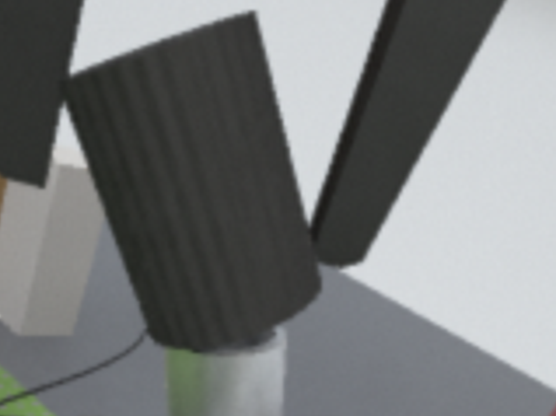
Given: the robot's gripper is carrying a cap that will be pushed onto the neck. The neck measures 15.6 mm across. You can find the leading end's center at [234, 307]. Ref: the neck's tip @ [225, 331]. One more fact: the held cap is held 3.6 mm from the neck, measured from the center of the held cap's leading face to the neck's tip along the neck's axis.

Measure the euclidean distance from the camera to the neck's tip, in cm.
10.2 cm

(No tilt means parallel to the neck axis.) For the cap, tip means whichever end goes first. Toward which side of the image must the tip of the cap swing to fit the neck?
Left

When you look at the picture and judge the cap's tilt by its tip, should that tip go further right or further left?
The tip should go further left.

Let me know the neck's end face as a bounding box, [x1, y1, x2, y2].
[164, 312, 286, 353]

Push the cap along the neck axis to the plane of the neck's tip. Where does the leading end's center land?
[233, 335]

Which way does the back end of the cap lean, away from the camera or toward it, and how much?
Toward the camera, 2.9 degrees.

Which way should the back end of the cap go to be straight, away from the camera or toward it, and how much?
Away from the camera, 2.9 degrees.

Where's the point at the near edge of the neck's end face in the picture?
[224, 353]
